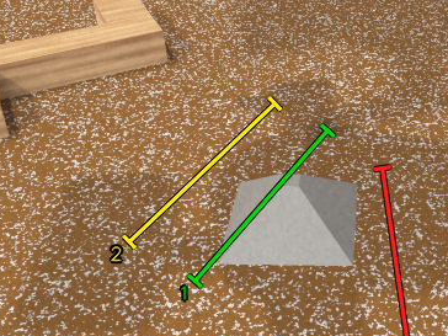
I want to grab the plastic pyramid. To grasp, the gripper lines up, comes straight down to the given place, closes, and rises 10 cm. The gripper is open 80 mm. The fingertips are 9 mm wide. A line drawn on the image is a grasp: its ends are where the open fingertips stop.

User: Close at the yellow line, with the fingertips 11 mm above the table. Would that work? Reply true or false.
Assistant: false
